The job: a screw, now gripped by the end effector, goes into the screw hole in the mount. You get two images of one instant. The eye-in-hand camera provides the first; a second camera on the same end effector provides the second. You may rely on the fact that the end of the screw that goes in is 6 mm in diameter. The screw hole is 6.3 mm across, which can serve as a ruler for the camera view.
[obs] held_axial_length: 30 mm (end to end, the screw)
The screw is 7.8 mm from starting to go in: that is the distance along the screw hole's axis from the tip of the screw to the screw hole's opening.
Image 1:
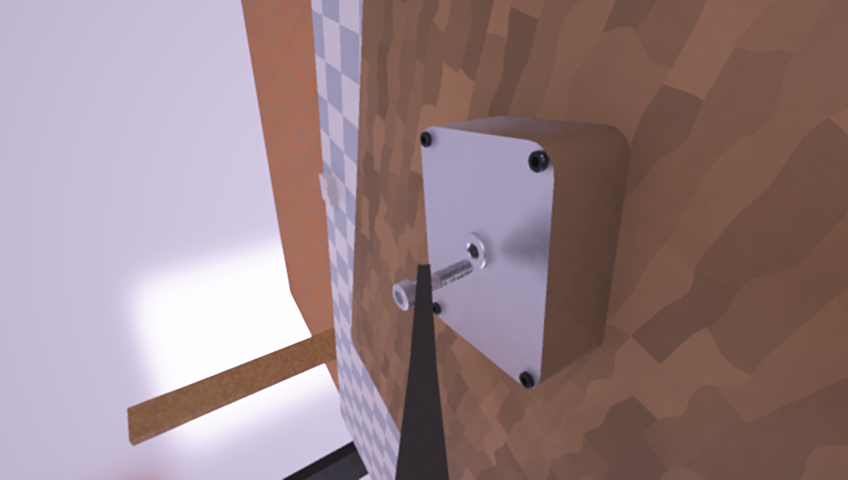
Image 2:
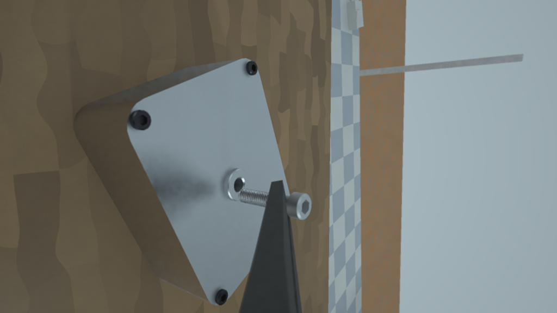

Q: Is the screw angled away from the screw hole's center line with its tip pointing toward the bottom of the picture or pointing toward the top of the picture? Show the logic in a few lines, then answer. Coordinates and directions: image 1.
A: Tip at (468, 265)
30 mm back along its center line: (399, 297)
If it were straight, that would be at (396, 292)
The difference has a component of 5.3 px toward the bottom of the picture
At about 3.05 px/mm, that's 5.3 / 3.05 = 1.7 mm
Its tail end leans asin(1.7 / 30) = 3° that way, so its tip points toward the top of the picture
Answer: up

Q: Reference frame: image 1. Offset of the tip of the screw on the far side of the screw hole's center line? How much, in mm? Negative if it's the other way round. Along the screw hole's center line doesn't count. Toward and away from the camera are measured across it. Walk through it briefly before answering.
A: Image 1: tip at (468, 265), screw hole at (472, 251)
Image 2: tip at (242, 195), screw hole at (239, 185)
Let g be the gap along the axis, d the offset away from image 1's camera, and s the offset downward in image 1
s ≈ 4.4 mm
In image 1 it looks 3.2 mm out along the axis: 0.83 g + 0.56 d - 0.01 s = 3.2
In image 2 it looks 3.9 mm across the axis (down is positive): -0.95 d - 0.31 s = 3.9
Solving: g = 7.6 mm, d = -5.5 mm
Answer: -5.5
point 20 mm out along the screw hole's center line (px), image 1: (429, 267)
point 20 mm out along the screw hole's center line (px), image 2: (276, 190)
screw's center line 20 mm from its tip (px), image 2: (281, 202)
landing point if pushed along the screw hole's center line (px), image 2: (228, 192)
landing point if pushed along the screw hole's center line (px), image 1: (484, 259)
